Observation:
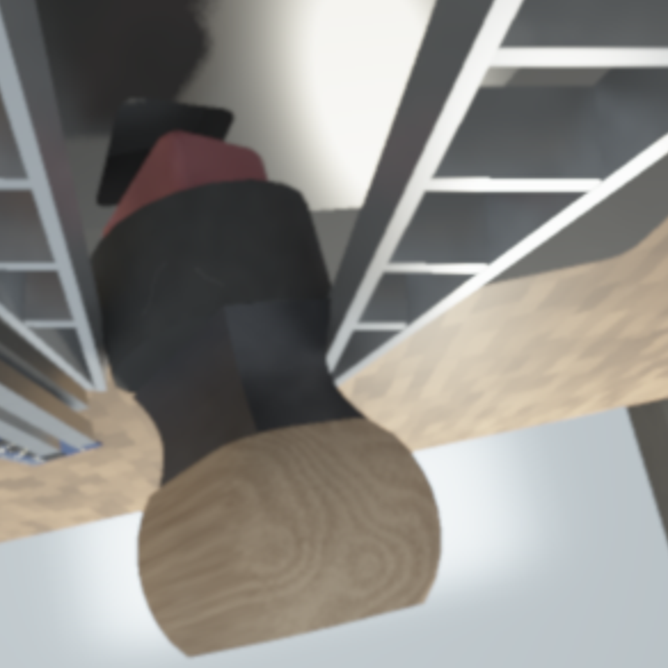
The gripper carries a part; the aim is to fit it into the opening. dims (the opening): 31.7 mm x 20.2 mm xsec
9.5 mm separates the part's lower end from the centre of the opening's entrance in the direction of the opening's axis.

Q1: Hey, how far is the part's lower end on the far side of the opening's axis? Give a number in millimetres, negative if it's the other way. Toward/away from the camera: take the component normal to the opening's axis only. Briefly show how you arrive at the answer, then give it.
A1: Tip at [181, 188], opening at [163, 155]
Gap along the axis ≈ 9.5 mm
Pushed straight in, it lands at [169, 136]
Its miss has a component of 16.8 px nearer to the camera
Scale that way ≈ 3.28 px/mm
Offset = 16.8 / 3.28 = 5.1 mm
So: -5.1
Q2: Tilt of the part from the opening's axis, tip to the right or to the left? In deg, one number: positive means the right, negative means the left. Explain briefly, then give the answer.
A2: Tip at [181, 188]
50 mm back along its center line: [259, 486]
If it were straight, that would be at [247, 489]
The difference has a component of 12.3 px to the right
At about 6.68 px/mm, that's 12.3 / 6.68 = 1.8 mm
Its rear end leans asin(1.8 / 50) = 2° that way, so its tip points to the left
So: -2
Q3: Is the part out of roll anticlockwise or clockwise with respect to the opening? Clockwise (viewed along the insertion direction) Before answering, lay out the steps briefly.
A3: Across its tip, its midline runs from [128, 188] to [231, 188]
Matched to the opening, that would run from [125, 195] to [235, 182]
So it's rolled about 11° clockwise
So: clockwise
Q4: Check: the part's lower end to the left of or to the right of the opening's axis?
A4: right
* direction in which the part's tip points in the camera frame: [-0.23, -0.96, 0.18]
